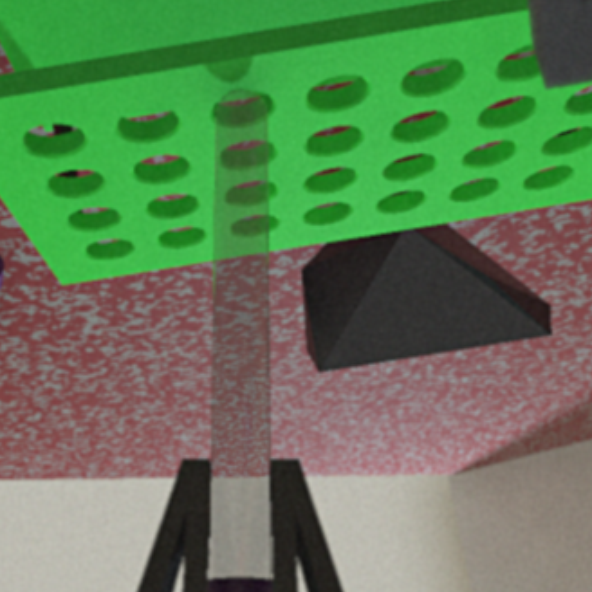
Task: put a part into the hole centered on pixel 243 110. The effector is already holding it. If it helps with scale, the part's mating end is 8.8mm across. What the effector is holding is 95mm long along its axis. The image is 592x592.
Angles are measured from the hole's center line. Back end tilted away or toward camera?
toward
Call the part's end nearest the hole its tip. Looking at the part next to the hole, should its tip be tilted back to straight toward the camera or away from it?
Its tip should be tilted back toward the camera.
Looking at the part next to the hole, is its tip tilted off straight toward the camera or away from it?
Its tip is tilted off away from the camera.
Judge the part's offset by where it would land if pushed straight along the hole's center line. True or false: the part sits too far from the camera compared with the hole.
False
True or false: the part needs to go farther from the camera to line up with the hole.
True
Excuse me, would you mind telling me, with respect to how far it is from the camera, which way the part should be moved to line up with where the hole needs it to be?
Farther from the camera
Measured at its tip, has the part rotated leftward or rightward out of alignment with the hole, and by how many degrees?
Rightward, 8°
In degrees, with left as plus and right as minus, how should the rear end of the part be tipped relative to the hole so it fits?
-8°
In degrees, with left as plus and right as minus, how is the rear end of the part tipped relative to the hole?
+8°
